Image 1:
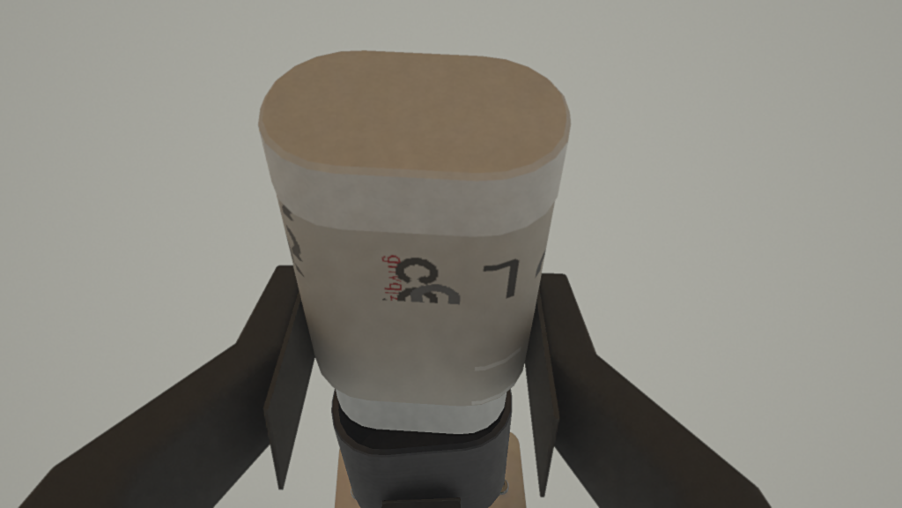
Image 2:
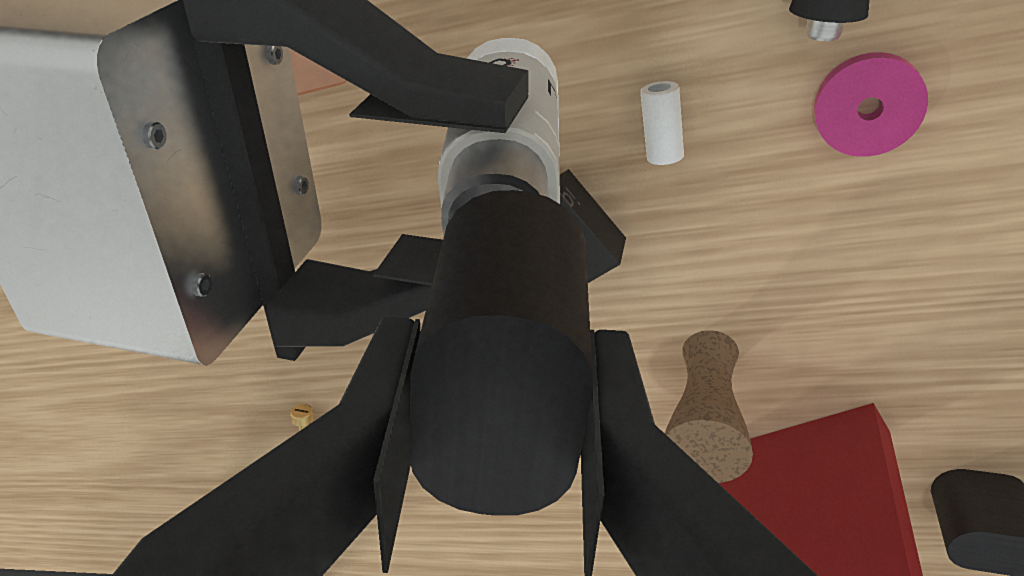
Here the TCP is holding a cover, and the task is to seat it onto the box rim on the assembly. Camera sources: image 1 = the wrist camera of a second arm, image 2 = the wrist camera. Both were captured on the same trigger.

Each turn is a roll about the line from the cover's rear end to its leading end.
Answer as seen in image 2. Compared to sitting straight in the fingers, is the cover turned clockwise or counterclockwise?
clockwise
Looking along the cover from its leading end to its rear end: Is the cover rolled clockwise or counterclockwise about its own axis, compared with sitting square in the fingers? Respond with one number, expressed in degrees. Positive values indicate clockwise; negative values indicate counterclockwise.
-3
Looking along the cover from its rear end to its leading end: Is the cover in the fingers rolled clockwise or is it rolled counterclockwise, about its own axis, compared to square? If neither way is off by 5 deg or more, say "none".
none
